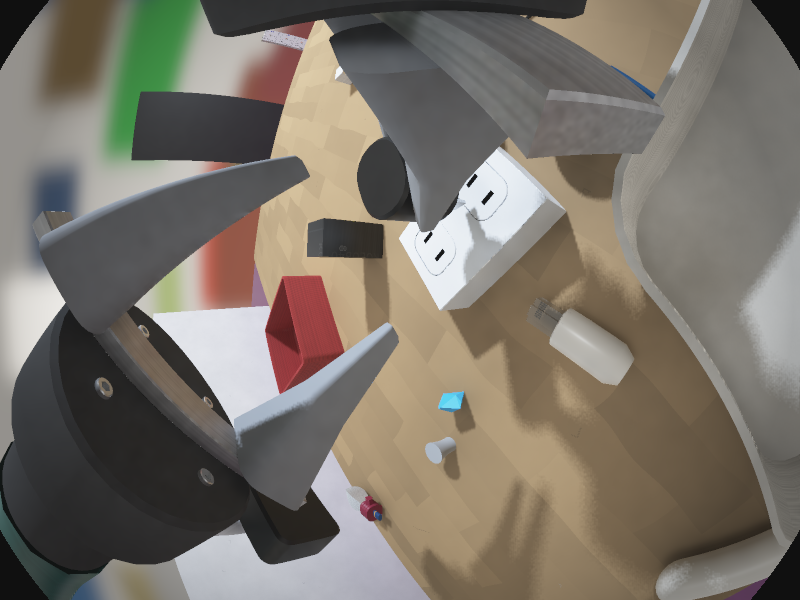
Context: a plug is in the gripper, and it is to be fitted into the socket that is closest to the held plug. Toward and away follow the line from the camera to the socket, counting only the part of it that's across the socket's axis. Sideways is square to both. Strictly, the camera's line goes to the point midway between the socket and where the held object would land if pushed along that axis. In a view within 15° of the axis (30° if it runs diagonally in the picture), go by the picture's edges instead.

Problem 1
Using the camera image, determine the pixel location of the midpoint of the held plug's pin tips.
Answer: (455, 193)
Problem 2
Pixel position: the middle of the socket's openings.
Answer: (479, 188)
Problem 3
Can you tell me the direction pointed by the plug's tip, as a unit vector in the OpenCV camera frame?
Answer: [0.72, -0.14, 0.68]
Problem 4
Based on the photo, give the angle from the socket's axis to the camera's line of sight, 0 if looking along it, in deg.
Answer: 38 degrees
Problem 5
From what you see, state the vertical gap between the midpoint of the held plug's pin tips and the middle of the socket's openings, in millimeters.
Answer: 10 mm
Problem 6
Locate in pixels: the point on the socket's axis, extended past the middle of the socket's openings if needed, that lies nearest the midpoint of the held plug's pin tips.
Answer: (466, 183)
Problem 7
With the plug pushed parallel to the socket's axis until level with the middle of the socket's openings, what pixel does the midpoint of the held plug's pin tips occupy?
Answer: (468, 197)
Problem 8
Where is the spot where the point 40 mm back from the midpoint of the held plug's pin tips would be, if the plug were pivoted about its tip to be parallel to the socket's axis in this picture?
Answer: (379, 171)
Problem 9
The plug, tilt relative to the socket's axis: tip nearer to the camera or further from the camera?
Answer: further
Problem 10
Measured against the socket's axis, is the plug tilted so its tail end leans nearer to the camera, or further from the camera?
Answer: nearer
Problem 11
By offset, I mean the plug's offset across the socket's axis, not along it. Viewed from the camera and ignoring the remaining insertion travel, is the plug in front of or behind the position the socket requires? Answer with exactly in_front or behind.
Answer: behind
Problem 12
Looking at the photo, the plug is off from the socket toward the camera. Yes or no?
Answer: No
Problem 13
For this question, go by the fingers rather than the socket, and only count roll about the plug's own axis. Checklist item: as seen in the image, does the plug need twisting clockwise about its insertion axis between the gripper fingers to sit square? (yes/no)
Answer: No
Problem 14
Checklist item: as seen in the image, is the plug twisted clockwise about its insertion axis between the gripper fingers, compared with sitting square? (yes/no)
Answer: Yes
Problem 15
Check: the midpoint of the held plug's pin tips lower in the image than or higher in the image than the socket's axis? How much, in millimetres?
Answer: lower, 6 mm
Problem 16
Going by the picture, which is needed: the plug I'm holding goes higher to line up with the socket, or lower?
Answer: higher
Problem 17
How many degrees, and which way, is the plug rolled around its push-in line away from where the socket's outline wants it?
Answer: 19° clockwise.
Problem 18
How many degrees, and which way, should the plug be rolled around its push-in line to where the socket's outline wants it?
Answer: 19° counterclockwise.
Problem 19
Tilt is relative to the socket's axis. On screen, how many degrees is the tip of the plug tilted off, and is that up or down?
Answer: 2°, up
